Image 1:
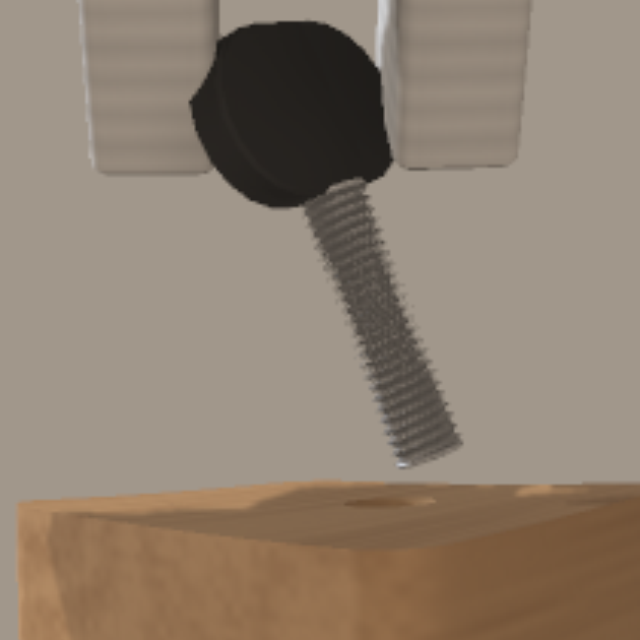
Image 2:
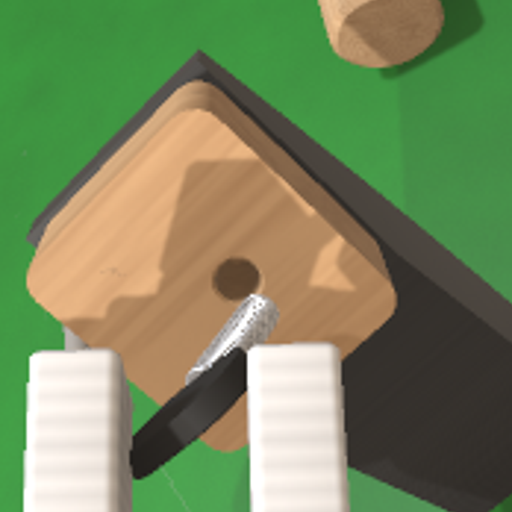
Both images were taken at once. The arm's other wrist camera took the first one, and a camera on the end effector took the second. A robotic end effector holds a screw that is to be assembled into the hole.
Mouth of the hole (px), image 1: (389, 502)
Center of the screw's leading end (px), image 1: (430, 456)
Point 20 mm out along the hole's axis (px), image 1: (380, 223)
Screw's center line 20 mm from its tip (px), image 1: (329, 186)
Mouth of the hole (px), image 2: (237, 281)
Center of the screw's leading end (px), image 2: (260, 312)
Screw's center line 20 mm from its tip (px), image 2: (205, 388)
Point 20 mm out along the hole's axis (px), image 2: (239, 351)
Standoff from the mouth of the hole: 3.3 mm
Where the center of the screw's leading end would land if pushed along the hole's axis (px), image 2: (259, 301)
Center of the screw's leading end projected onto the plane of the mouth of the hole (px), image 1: (432, 504)
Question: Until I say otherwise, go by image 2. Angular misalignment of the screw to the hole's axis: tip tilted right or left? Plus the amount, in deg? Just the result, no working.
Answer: 18.6 degrees right
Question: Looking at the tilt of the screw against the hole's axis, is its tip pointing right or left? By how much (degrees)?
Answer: 18.6 degrees right
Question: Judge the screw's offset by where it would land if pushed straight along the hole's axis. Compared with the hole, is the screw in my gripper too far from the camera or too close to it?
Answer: It's too far from the camera.
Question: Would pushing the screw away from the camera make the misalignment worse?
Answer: Yes
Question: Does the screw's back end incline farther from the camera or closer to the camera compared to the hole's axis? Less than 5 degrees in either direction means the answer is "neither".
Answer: neither
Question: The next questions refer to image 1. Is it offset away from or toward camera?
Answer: Toward
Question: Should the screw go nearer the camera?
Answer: No
